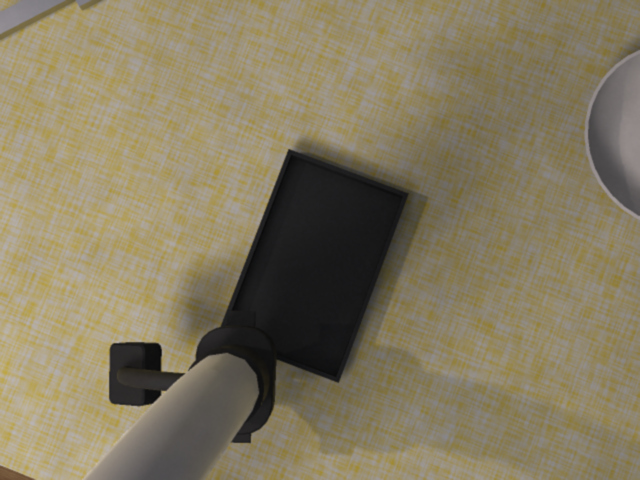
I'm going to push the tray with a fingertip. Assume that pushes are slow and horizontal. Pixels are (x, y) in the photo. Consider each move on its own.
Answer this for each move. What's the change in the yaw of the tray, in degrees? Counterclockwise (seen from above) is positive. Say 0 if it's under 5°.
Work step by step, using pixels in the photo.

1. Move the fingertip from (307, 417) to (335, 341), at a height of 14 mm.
Center of mass: (313, 265)
Looking along the push, its line passes 42 mm right of the center of mass.
Pushing on the right turns it counterclockwise.
Answer: 9

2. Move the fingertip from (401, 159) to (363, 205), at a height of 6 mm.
Center of mass: (313, 265)
The line of the push goes through the center of mass.
That leaves almost no lever to turn it.
Answer: 0

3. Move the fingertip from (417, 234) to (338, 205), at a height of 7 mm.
Center of mass: (313, 265)
Looking along the push, its line passes 59 mm right of the center of mass.
Pushing on the right turns it counterclockwise.
Answer: 25

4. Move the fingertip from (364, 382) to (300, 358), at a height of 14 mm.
Center of mass: (313, 265)
Looking along the push, its line passes 81 mm left of the center of mass.
Pushing on the left turns it clockwise.
Answer: -17

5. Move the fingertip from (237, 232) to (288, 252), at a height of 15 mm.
Center of mass: (313, 265)
Looking along the push, its line passes 1 mm left of the center of mass.
That leaves almost no lever to turn it.
Answer: 0
